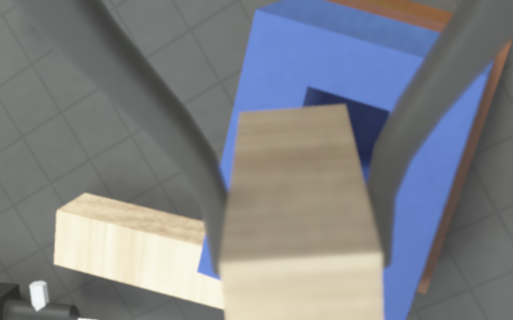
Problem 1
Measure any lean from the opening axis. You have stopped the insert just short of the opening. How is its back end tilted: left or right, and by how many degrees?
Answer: Right, 16°

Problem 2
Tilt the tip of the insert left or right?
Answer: Right

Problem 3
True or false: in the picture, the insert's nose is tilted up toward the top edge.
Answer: True

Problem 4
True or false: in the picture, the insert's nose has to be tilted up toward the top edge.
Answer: False

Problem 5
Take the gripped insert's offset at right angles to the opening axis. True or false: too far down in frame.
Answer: False

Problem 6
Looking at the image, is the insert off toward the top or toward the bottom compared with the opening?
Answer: It's off toward the top of the image.

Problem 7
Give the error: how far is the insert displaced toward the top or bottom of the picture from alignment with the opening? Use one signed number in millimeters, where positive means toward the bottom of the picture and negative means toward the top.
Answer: -7.9 mm

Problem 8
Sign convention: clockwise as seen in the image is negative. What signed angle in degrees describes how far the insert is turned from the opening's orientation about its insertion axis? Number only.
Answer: 17

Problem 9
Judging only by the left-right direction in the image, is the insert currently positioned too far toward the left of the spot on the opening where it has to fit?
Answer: No

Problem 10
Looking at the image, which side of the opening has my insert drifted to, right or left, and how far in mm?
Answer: Right, 2.1 mm

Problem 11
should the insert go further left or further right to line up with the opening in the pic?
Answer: further left
